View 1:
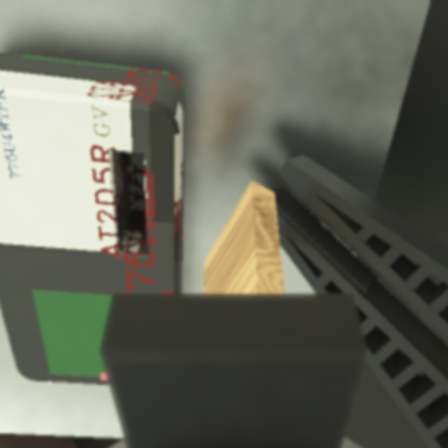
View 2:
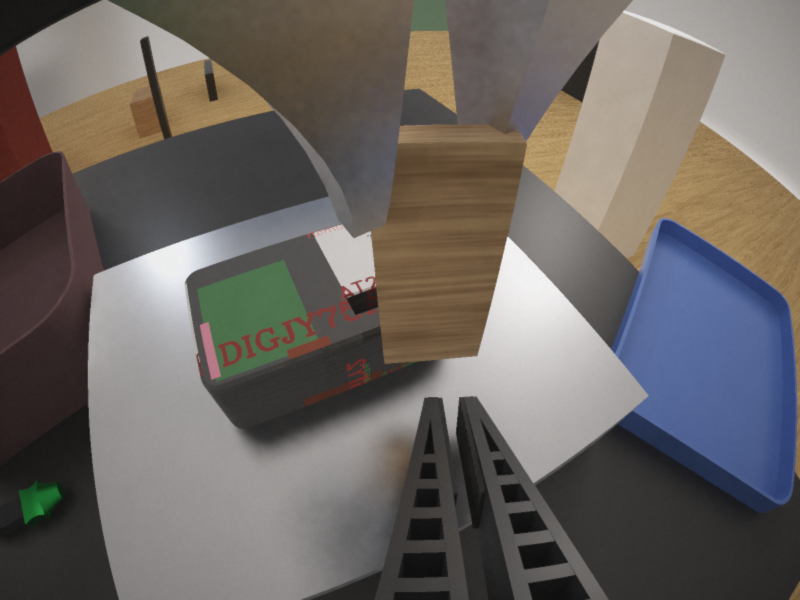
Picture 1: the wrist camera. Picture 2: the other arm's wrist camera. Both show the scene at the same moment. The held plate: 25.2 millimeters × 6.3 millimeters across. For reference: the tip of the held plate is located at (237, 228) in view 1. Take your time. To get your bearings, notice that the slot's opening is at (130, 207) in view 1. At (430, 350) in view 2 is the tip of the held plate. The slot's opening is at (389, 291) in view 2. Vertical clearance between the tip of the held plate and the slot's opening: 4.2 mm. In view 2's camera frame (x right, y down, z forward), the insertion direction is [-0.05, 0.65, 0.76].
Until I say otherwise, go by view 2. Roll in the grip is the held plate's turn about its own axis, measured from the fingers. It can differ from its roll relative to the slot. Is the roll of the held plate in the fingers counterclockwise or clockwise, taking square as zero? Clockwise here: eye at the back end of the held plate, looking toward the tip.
clockwise
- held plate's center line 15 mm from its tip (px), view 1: (238, 263)
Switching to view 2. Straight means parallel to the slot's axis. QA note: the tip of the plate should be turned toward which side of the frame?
Left
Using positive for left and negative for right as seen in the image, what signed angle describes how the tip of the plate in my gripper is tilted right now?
-3.9°
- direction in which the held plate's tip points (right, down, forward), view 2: [0.02, 0.62, 0.78]
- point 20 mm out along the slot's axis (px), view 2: (391, 244)
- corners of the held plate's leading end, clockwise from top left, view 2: (383, 344), (473, 337), (477, 356), (384, 364)
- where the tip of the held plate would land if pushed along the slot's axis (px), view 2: (428, 358)
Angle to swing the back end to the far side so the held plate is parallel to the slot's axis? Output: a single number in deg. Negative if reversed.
2.4
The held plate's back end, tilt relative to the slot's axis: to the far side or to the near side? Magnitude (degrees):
2.4 degrees to the near side
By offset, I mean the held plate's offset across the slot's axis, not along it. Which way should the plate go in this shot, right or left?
It should go left.
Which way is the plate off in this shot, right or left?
It's off to the right.
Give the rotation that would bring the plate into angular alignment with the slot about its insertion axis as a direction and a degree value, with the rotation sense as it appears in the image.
anticlockwise 23.1 deg
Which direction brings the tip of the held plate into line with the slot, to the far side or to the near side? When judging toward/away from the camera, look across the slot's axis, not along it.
far side
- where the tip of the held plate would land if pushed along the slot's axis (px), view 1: (237, 220)
